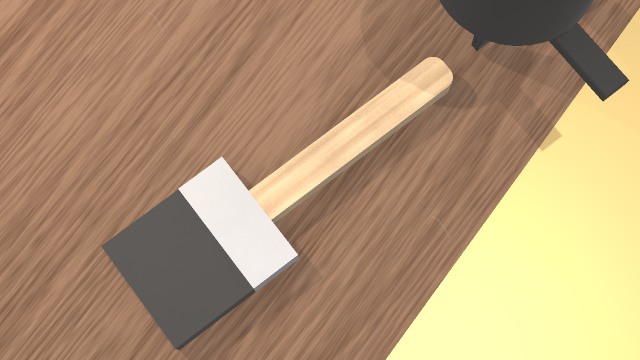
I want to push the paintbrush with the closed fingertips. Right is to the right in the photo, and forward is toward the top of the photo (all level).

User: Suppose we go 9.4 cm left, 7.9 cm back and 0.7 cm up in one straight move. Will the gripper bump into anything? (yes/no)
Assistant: yes
